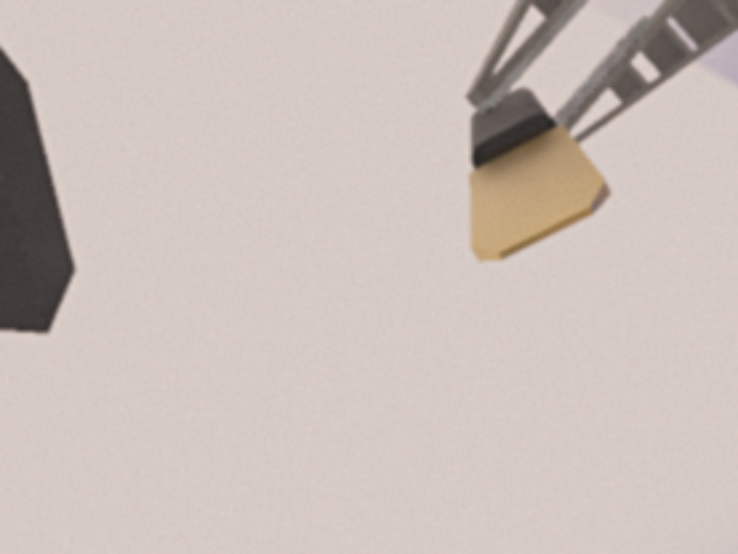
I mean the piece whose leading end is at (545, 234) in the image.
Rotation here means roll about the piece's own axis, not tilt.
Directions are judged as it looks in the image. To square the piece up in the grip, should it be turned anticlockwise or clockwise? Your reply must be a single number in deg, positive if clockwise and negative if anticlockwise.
-18.0
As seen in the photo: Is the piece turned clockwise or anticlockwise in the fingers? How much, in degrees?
Clockwise, 18.0°
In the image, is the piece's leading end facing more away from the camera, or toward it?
Toward
